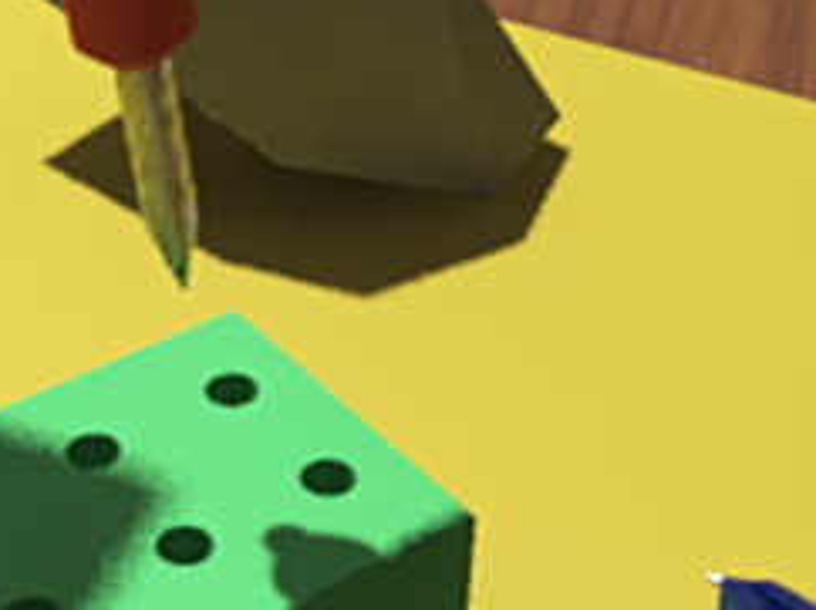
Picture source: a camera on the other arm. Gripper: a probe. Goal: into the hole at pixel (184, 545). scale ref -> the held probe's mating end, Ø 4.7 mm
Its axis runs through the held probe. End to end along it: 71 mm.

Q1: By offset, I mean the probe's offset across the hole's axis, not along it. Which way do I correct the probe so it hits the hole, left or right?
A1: left
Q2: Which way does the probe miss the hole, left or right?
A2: right
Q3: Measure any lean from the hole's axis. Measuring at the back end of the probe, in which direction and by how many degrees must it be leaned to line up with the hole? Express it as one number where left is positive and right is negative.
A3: -7°
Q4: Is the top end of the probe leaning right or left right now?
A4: Left
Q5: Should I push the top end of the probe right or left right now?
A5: Right
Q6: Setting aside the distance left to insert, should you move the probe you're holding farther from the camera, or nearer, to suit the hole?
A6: Nearer
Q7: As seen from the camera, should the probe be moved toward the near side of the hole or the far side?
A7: near
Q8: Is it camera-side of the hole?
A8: No.
